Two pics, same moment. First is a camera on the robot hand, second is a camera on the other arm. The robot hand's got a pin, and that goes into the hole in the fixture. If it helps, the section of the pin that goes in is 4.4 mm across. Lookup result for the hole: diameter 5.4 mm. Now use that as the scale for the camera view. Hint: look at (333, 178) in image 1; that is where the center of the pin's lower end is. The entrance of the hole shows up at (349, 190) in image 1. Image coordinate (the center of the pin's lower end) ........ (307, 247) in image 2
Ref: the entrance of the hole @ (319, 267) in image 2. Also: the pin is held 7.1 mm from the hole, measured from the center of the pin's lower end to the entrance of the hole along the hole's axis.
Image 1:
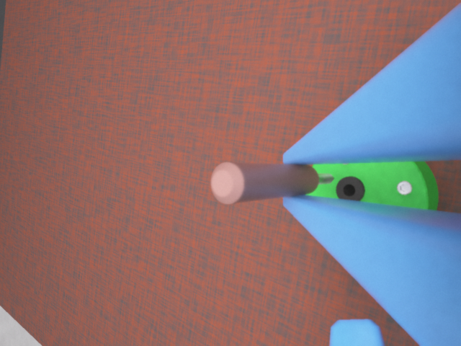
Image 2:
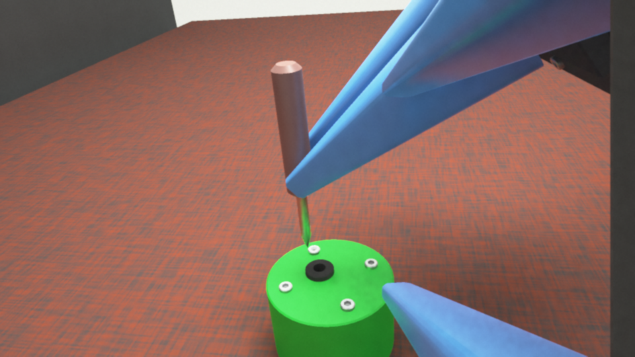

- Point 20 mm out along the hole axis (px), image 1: (332, 192)
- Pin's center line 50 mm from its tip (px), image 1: (276, 180)
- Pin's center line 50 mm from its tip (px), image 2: (294, 139)
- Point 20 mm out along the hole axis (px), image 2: (315, 228)
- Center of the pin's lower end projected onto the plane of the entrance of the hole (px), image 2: (309, 260)
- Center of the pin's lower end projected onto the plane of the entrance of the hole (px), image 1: (339, 178)
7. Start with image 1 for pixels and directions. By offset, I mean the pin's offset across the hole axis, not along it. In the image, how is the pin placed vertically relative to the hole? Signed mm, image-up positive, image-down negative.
+6 mm
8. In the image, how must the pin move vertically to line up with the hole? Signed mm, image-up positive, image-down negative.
-6 mm
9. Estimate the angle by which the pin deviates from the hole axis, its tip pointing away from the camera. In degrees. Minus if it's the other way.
0
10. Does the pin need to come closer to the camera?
Yes.
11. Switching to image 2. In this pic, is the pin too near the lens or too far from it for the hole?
Too far
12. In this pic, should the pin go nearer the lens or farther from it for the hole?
Nearer
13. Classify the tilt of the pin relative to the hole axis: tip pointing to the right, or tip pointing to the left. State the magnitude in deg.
0°
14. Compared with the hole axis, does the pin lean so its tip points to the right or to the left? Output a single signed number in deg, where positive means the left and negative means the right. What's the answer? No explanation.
0
